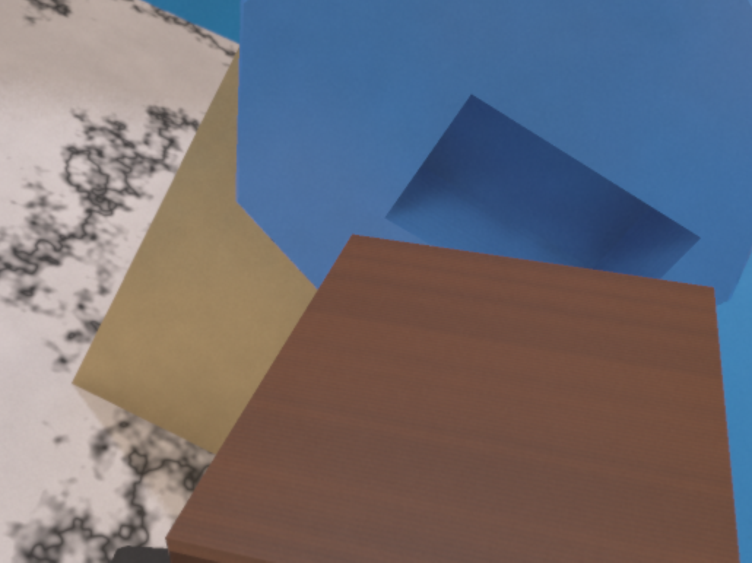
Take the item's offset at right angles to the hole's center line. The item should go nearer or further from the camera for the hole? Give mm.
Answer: Further, 4.5 mm.

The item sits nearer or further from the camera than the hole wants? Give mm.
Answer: Nearer, 4.5 mm.

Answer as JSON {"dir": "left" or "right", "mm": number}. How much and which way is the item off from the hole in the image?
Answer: {"dir": "left", "mm": 2.8}

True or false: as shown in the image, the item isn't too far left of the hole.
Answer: False

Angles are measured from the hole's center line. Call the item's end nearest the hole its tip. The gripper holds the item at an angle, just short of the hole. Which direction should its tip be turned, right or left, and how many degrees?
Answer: Left, 6.1 degrees

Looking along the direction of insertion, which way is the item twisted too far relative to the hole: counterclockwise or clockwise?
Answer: counterclockwise
